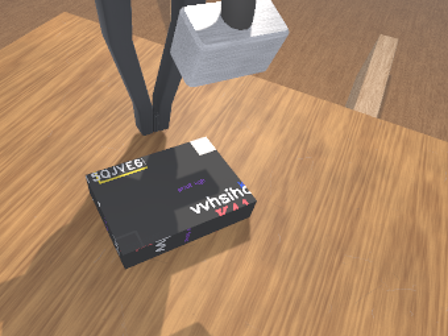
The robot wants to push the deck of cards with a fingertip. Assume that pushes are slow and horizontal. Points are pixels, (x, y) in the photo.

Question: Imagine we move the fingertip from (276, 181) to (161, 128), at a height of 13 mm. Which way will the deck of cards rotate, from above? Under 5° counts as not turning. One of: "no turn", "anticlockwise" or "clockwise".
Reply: anticlockwise
